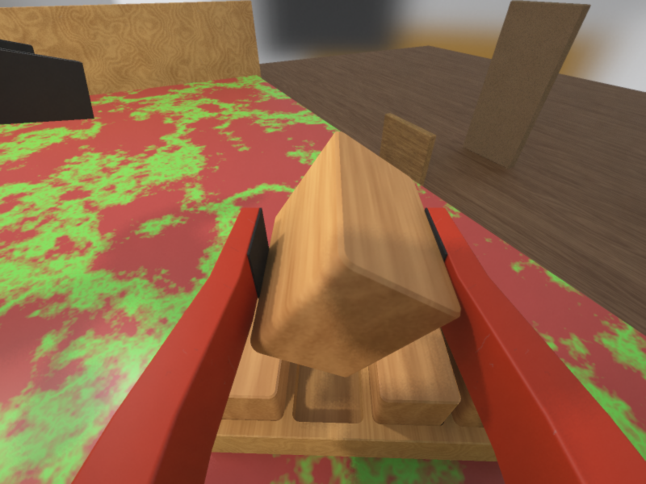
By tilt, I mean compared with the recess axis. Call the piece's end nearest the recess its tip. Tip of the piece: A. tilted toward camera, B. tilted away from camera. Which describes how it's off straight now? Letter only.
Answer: B

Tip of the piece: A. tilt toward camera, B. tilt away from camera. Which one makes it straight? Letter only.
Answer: A

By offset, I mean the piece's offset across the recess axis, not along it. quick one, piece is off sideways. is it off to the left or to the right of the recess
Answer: to the left

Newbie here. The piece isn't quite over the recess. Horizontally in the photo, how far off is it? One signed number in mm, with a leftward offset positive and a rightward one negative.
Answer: +8.7 mm

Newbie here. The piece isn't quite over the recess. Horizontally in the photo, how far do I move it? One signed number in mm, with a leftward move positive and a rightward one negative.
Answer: -8.7 mm

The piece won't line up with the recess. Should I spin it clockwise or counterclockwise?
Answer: Spin it 2° clockwise.

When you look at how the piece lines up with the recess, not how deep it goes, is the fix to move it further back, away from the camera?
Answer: Yes

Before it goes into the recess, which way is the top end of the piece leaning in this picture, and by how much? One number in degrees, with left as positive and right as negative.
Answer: -33°

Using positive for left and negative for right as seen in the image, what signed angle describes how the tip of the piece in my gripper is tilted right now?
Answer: 33°

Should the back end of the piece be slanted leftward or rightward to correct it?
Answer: It should be slanted leftward.
